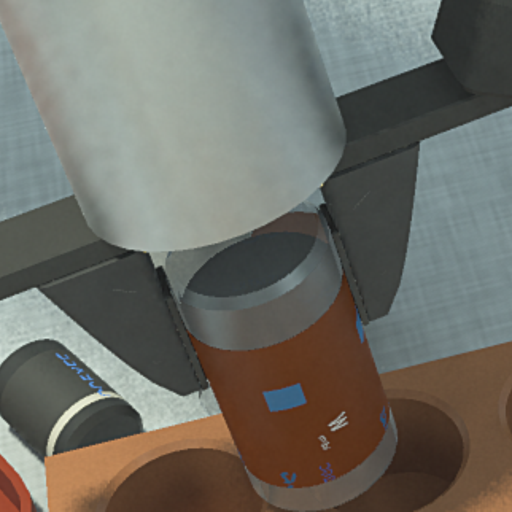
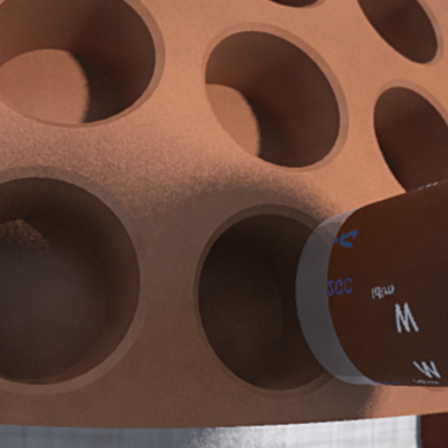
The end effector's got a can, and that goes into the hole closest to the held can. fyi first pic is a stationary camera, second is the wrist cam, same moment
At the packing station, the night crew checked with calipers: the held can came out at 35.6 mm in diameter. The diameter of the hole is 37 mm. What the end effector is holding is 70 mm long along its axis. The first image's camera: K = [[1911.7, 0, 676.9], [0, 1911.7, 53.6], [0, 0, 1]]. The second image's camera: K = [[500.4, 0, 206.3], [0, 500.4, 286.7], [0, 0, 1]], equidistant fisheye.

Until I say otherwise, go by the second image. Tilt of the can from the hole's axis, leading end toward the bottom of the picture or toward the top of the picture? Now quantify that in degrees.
Up, 3 deg
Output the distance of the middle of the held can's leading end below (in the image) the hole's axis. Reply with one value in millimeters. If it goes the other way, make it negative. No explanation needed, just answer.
+2.7
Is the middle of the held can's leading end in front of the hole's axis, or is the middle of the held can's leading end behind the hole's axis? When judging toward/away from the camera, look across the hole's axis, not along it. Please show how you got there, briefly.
The second image: leading end at (354, 298), hole at (285, 299)
The first image: leading end at (324, 455), hole at (386, 452)
Let g be the gap along the axis, d the offset away from the second image's camera, and s the offset downward in the second image
s ≈ 2.7 mm
In the second image it looks 14.4 mm out along the axis: 0.55 g + 0.83 d - 0.02 s = 14.4
In the first image it looks 2.3 mm out along the axis: 0.66 g - 0.22 d + 0.72 s = 2.3
Solving: g = 5.2 mm, d = 14.0 mm
Final answer: Behind
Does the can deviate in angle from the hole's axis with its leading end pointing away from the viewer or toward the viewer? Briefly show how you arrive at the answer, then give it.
Leading end at (354, 298)
20 mm back along its center line: (431, 287)
If it were straight, that would be at (424, 284)
The difference has a component of 6.4 px away from the viewer
At about 3.48 px/mm, that's 6.4 / 3.48 = 1.8 mm
Its back end leans asin(1.8 / 20) = 5° that way, so its leading end points toward the viewer
Final answer: Toward
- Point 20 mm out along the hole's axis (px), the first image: (375, 395)
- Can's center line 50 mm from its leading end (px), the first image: (269, 309)
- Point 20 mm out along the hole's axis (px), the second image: (347, 285)
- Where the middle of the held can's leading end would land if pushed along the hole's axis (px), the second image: (339, 301)
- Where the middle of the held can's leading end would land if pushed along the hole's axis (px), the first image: (327, 469)
